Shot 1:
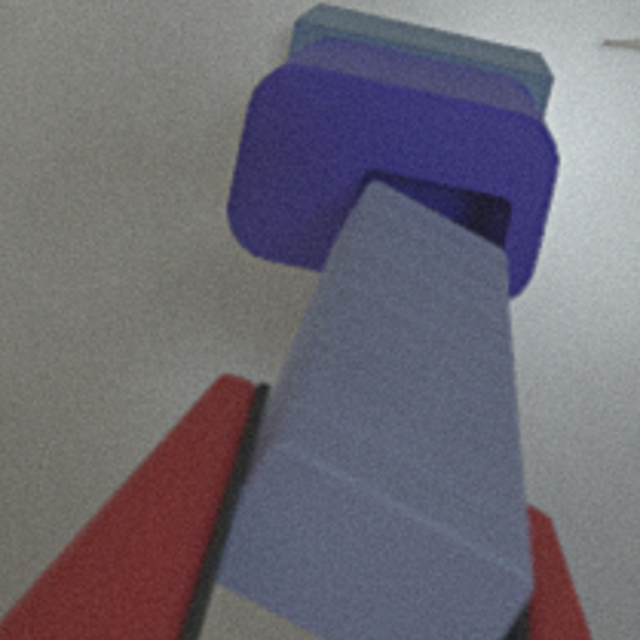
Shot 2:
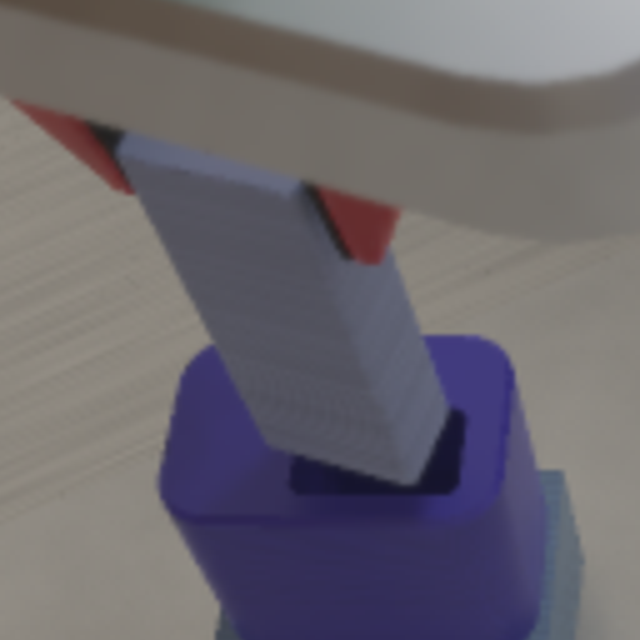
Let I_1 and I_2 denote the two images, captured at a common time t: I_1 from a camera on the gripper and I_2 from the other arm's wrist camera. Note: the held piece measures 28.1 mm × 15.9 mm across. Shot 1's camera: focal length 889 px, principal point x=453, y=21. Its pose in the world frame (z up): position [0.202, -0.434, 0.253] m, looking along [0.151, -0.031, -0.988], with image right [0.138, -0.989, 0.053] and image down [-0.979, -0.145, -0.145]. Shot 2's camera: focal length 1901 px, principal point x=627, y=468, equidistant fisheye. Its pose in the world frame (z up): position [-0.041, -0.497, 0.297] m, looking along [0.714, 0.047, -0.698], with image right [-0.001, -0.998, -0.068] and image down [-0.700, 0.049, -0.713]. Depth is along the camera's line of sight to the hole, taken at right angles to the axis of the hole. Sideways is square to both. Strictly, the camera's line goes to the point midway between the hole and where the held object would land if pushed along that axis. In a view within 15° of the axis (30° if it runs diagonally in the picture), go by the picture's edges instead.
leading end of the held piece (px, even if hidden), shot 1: x=419, y=251
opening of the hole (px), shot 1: x=429, y=226
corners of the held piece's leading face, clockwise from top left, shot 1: x=373, y=179, x=506, y=253, x=464, y=322, x=332, y=250
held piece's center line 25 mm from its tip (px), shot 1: x=409, y=316
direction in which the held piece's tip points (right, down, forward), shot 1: [0.03, -0.14, 0.99]
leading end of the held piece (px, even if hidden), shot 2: x=356, y=425
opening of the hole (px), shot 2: x=377, y=451
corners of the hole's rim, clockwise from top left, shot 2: x=301, y=408, x=468, y=408, x=457, y=495, x=286, y=494
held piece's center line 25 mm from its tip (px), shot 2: x=320, y=344
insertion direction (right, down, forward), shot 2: [0.08, 0.52, 0.85]
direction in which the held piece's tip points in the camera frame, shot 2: [0.10, 0.48, 0.87]
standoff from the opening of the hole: 10.4 mm
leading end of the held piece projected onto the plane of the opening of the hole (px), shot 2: x=369, y=459
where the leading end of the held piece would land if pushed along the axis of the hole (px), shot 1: x=421, y=232
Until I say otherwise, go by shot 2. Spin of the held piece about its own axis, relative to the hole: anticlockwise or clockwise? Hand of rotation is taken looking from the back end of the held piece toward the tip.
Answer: clockwise
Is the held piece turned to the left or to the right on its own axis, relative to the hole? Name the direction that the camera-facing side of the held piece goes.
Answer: left
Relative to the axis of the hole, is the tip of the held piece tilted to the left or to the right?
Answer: right
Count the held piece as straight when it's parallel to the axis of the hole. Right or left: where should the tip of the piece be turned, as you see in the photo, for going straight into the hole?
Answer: left
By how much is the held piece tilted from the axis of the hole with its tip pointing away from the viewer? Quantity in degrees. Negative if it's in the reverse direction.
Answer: 2
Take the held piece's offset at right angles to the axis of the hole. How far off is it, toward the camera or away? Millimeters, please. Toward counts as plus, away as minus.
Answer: +1.0 mm
